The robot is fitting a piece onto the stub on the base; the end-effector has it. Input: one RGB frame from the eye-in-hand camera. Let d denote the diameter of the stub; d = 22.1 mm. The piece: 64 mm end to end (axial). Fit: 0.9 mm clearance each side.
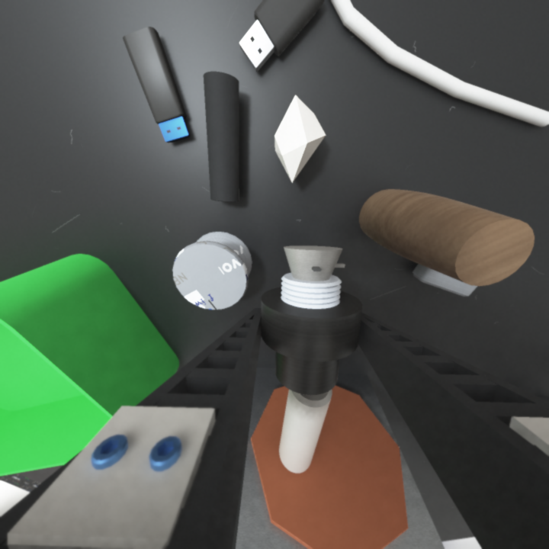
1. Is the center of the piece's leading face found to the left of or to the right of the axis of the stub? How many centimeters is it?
left, 0.4 cm
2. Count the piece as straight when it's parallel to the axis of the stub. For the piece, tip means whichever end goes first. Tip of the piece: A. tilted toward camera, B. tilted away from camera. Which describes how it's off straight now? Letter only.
A
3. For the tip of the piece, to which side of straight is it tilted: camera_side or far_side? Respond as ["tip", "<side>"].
["tip", "camera_side"]
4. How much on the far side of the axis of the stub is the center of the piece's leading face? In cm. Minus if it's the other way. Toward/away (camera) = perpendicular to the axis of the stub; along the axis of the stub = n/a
0.0
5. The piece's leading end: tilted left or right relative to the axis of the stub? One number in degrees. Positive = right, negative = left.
7.7
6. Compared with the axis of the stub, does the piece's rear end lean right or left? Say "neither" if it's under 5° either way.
left
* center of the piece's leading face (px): (305, 371)
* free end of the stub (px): (311, 383)
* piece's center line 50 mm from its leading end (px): (310, 277)
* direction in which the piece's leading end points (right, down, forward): [-0.02, 0.98, 0.21]
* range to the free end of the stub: 12.3 cm
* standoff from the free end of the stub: 0.7 cm
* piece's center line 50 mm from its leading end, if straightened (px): (323, 287)
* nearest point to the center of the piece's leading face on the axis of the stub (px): (313, 374)
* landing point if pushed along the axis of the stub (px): (303, 380)
